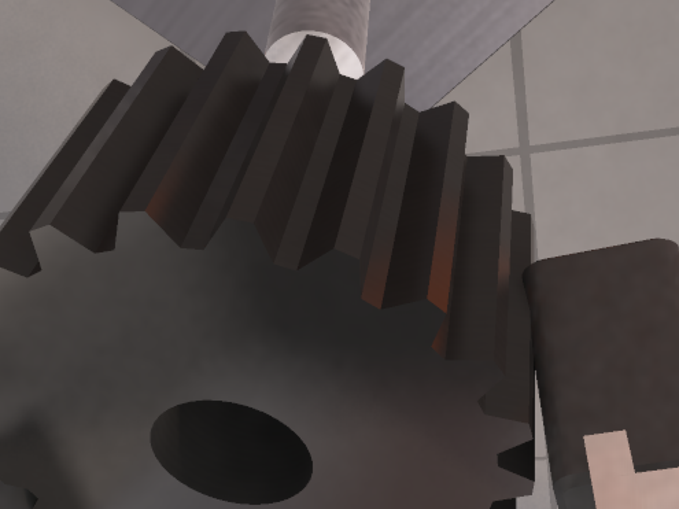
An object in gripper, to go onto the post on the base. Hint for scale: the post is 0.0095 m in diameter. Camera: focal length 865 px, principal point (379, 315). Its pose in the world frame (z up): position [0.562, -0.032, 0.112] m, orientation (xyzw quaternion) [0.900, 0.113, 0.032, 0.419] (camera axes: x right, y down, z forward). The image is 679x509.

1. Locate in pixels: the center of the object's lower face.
(295, 257)
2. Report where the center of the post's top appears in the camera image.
(312, 76)
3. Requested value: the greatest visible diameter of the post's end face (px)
103 px
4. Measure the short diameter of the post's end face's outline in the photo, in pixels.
86 px
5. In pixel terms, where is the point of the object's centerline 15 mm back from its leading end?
(247, 407)
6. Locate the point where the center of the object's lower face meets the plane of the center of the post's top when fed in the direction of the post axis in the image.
(320, 75)
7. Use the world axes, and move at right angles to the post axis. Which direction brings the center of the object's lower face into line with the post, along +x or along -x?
-x
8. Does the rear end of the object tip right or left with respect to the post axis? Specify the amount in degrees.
left, 7°
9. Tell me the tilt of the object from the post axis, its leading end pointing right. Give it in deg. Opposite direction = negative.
7
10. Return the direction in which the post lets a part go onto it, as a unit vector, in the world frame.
[0.00, 0.00, -1.00]
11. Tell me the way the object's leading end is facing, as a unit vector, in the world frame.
[0.12, -0.09, -0.99]
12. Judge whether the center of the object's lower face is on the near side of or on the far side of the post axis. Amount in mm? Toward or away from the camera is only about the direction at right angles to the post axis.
0 mm
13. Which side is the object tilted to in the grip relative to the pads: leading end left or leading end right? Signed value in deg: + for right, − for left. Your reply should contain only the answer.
6
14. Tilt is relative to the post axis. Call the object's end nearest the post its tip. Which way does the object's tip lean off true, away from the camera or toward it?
Away
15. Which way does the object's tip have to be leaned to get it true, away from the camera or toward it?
Toward
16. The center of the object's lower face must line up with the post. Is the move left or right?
left
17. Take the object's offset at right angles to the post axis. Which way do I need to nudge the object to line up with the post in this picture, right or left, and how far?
Left, 1 mm
